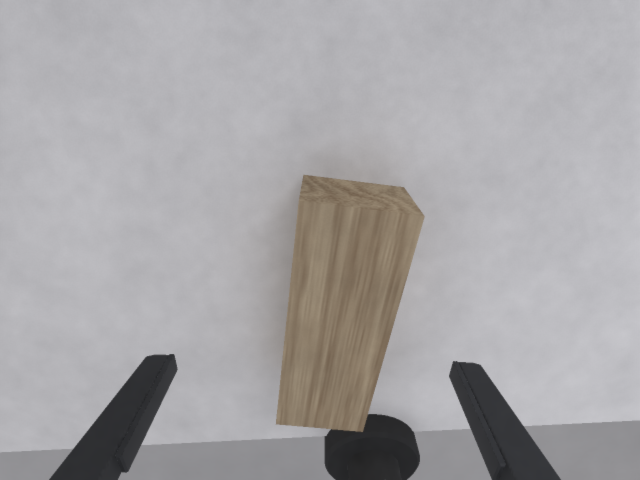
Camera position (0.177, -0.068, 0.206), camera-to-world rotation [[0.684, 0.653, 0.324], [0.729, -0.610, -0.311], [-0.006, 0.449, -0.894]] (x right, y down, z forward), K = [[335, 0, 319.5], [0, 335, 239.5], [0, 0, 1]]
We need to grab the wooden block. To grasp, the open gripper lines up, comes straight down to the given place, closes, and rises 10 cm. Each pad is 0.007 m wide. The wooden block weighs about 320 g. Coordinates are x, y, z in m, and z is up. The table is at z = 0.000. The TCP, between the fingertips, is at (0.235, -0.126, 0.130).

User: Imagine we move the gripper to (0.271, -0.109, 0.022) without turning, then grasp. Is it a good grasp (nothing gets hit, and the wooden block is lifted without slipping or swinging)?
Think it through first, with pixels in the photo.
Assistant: Open fingertips: (307, 244) and (445, 248)
Their height above the table: 0.022 m
Way in: a finger hits the wooden block at (302, 271).
Answer: No.

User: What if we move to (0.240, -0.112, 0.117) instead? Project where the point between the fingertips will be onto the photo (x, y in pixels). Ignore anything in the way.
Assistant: (353, 323)

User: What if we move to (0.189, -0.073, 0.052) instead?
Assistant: (332, 103)

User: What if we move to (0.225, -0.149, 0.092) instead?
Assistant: (258, 309)
